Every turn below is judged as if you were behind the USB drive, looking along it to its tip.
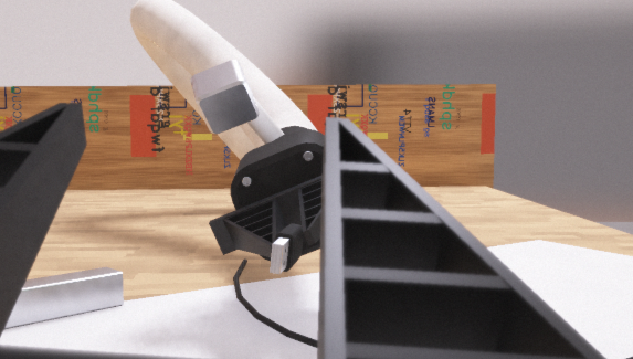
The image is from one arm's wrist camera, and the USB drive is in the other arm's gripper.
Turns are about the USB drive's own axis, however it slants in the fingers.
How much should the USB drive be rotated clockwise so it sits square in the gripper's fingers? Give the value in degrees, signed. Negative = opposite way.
29.6
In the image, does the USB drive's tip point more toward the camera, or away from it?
toward
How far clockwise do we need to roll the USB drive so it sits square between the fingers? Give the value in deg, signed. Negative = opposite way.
29.6
